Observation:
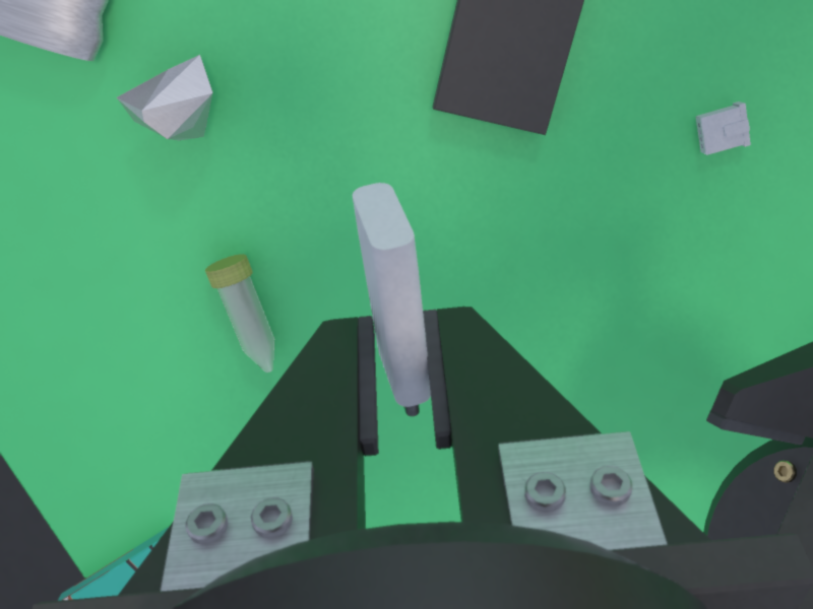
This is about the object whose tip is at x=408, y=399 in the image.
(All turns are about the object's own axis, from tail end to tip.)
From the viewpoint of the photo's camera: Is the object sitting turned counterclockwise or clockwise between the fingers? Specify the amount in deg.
12° counterclockwise

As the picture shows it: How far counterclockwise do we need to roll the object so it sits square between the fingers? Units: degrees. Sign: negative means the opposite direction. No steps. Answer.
-12

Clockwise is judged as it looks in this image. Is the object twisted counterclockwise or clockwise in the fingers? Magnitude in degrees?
12° counterclockwise

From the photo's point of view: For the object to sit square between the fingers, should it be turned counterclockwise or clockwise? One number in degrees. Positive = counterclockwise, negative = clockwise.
-12
